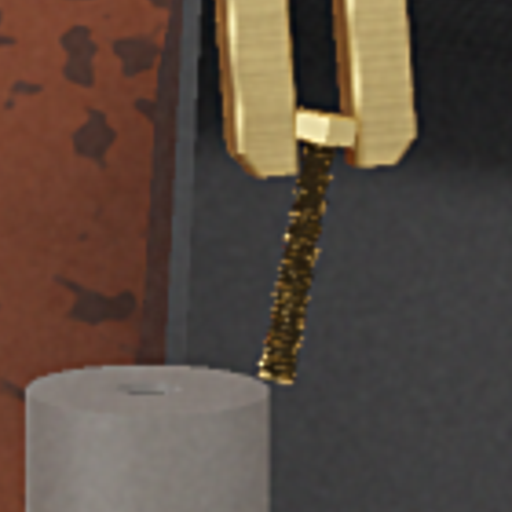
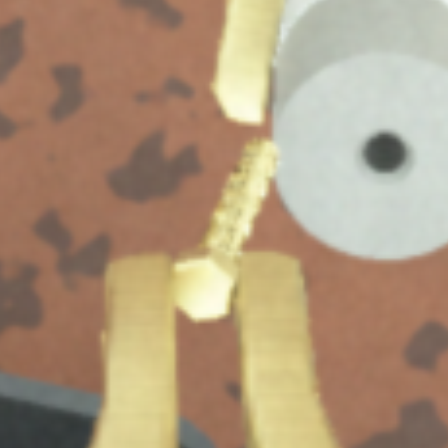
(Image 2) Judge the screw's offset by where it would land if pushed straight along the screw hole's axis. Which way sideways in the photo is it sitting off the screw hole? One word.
left
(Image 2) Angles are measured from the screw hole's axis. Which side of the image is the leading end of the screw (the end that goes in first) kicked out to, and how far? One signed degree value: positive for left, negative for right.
-11.1°
